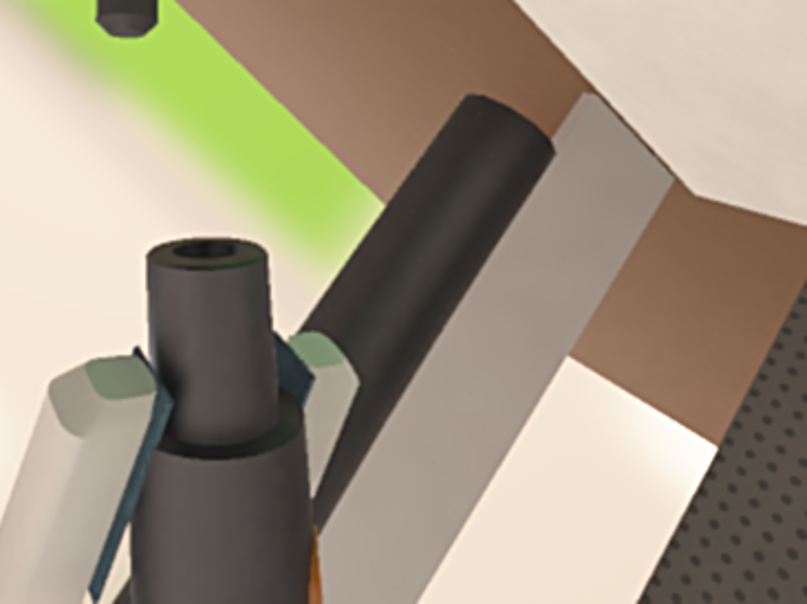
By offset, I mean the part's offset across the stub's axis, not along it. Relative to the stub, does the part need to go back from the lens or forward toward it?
Forward toward the lens, 6.4 mm.

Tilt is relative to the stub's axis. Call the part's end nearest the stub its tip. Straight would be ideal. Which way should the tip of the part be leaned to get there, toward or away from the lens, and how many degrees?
Away from the lens, 9°

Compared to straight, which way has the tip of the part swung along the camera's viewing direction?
Toward the camera

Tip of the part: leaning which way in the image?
Left

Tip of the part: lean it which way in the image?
Right

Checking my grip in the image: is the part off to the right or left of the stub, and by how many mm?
Right, 7.5 mm

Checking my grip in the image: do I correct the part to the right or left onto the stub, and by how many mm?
Left, 7.5 mm

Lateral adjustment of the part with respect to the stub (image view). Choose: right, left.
Left
